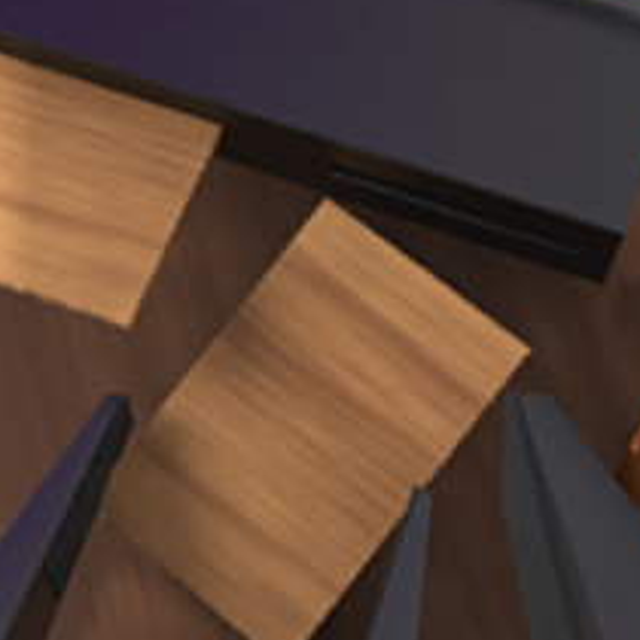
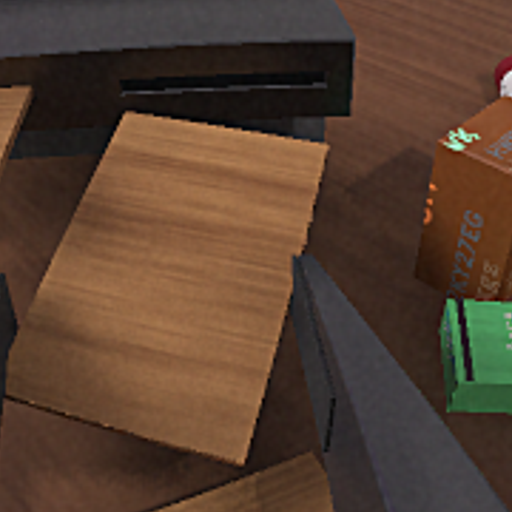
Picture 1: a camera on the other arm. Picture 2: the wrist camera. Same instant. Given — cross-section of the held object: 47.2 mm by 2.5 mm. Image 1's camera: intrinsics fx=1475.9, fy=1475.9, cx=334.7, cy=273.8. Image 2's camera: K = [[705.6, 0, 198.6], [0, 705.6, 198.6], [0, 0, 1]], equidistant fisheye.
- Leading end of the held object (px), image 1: [427, 272]
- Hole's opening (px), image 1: [452, 208]
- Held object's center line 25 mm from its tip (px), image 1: [343, 379]
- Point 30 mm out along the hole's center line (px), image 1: [398, 348]
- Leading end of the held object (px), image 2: [224, 130]
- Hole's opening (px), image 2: [224, 82]
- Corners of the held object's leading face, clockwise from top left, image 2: [125, 111], [328, 144], [327, 151], [127, 118]
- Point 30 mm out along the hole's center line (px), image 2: [231, 147]
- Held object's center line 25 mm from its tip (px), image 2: [191, 217]
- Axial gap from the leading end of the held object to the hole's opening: 1.08 cm
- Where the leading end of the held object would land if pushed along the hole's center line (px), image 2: [221, 108]
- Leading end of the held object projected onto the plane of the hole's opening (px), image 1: [445, 224]

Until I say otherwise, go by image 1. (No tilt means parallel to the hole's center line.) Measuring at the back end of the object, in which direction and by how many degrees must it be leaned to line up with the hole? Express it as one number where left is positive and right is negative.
-17°

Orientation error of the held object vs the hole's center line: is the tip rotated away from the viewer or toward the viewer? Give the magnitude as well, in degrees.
19 deg toward

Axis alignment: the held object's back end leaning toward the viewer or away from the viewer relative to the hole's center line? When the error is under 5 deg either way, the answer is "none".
Away

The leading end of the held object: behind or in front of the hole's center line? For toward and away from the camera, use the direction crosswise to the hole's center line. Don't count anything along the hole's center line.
Behind

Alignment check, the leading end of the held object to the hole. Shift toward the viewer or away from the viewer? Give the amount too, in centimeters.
0.69 cm toward

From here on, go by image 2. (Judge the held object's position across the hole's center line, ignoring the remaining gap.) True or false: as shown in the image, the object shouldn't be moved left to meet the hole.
True

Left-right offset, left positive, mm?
1.2 mm

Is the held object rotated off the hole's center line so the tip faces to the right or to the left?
Right

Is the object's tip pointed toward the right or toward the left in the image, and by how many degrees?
Toward the right, 20°

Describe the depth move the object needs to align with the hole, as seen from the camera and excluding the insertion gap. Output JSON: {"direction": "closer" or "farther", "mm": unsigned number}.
{"direction": "closer", "mm": 6.8}

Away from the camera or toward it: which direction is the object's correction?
Toward the camera.
